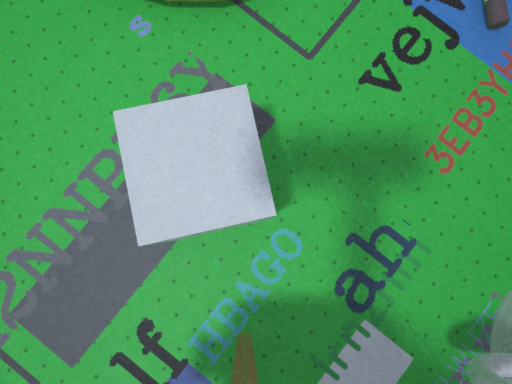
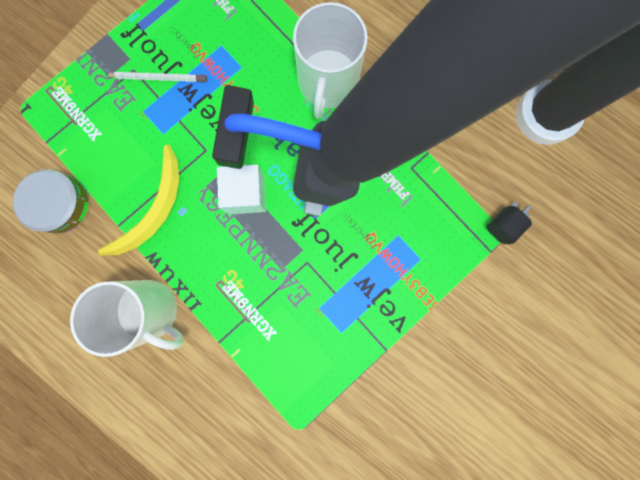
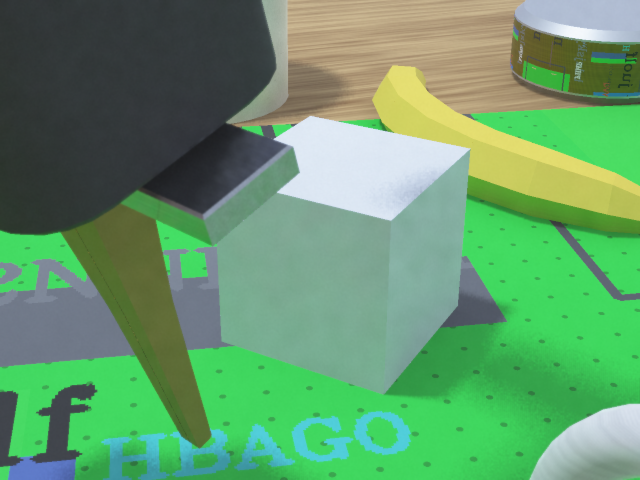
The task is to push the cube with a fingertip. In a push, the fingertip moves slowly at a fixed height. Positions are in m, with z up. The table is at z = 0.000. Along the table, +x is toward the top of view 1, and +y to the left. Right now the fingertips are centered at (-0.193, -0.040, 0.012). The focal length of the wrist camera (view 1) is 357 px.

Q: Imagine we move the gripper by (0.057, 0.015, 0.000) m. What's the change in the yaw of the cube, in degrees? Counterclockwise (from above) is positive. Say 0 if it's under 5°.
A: 0
